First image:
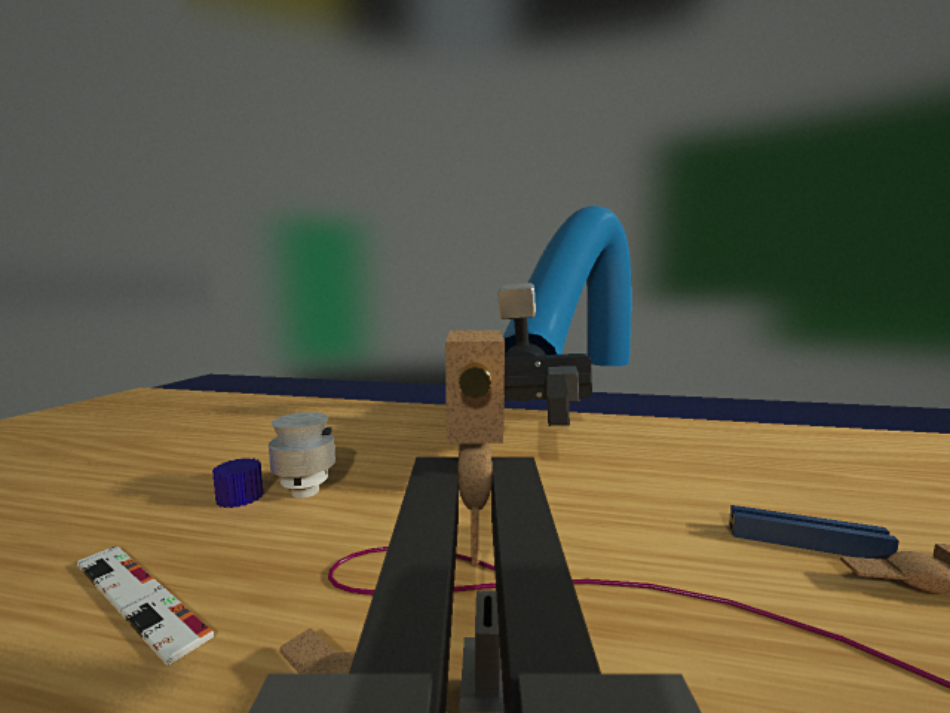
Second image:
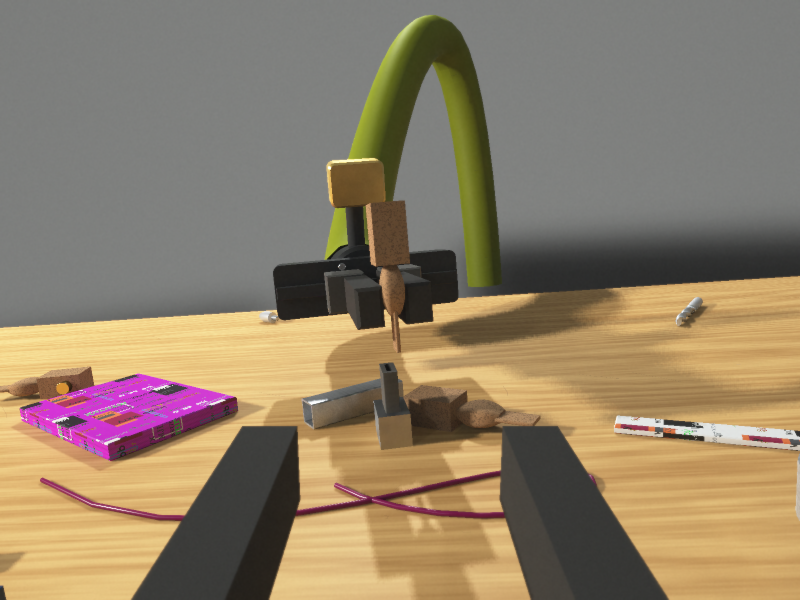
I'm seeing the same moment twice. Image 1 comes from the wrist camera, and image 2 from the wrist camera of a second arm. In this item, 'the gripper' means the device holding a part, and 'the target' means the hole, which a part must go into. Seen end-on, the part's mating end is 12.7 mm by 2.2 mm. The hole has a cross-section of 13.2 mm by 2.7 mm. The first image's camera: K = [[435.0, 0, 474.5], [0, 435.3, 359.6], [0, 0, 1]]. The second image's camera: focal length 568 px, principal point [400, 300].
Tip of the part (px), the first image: [475, 552]
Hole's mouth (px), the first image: [487, 610]
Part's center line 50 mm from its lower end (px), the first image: [475, 408]
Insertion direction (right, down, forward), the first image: [0.00, 0.99, 0.16]
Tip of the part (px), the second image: [397, 350]
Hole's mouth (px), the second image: [388, 367]
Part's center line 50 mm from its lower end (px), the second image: [388, 249]
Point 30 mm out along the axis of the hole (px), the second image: [383, 311]
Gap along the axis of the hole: 11.7 mm
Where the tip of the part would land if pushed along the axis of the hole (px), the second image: [399, 372]
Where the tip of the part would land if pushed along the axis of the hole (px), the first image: [475, 584]

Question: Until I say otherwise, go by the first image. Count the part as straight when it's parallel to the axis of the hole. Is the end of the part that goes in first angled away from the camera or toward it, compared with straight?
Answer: away

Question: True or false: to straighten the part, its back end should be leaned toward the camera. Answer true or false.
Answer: false

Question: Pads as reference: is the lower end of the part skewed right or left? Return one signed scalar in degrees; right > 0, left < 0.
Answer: 0

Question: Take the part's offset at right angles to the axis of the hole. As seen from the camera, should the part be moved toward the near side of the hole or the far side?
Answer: near

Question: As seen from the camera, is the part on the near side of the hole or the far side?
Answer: far

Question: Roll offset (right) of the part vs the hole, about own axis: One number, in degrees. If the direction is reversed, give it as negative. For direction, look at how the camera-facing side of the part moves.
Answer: 2
